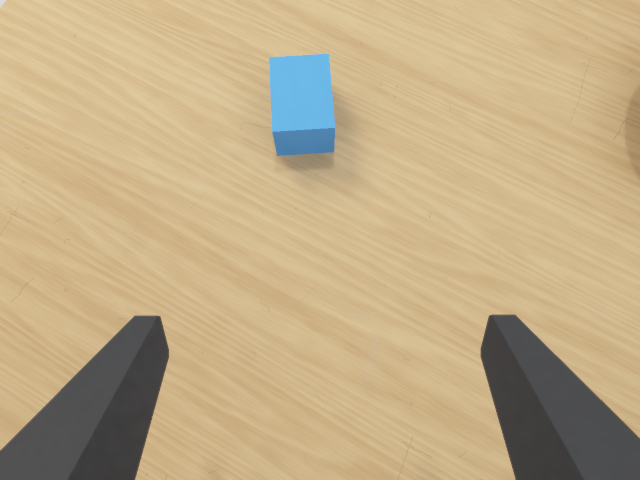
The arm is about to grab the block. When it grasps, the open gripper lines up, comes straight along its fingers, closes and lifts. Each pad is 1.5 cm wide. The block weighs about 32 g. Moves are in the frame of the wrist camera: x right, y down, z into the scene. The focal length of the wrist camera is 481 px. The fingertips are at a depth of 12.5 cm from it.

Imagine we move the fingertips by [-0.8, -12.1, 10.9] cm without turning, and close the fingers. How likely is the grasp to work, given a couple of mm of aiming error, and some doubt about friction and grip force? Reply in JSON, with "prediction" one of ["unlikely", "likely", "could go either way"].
{"prediction": "unlikely"}

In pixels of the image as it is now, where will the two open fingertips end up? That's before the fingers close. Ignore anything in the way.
[219, 41] and [390, 40]

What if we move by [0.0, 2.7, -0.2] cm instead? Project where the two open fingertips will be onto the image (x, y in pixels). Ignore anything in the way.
[162, 442] and [487, 442]

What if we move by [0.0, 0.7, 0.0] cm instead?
[164, 361] and [484, 360]
